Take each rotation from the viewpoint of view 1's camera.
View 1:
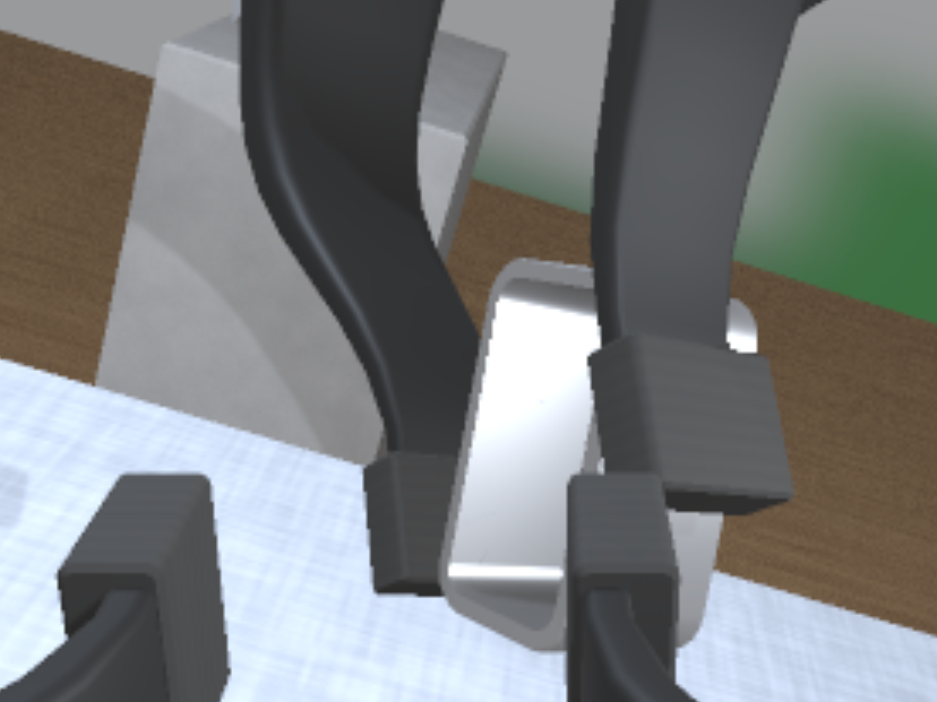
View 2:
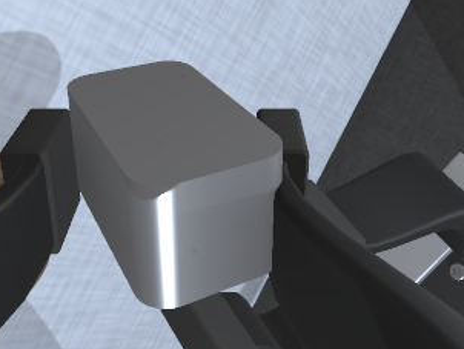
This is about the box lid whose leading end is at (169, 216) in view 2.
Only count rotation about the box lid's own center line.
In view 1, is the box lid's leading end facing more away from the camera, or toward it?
toward

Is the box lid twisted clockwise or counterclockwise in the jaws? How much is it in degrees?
clockwise, 28 degrees

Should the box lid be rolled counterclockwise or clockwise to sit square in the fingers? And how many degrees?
counterclockwise, 28 degrees
